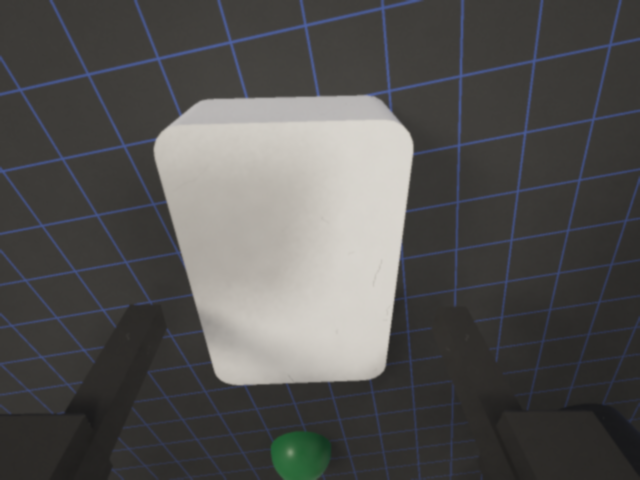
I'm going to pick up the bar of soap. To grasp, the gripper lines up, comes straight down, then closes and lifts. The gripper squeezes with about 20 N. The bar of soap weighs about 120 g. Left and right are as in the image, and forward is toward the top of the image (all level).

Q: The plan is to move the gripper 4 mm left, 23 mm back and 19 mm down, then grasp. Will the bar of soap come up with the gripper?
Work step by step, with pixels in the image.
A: Open fingertips: (187, 320) and (396, 321)
Their height above the table: 10 mm
Way in: clear.
The fingers overlap it by 17 mm from their tips.
Width at the pads: 59 mm
Once gripped, the pads press on it head-on.
Weight: about 120 g
Center of mass: (295, 256), 32 mm horizontally from the middle of where it's gripped
The pads can hold that.
Answer: Yes.

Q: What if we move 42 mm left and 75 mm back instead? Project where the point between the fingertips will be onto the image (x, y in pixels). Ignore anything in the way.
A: (206, 447)

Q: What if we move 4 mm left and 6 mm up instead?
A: (289, 327)
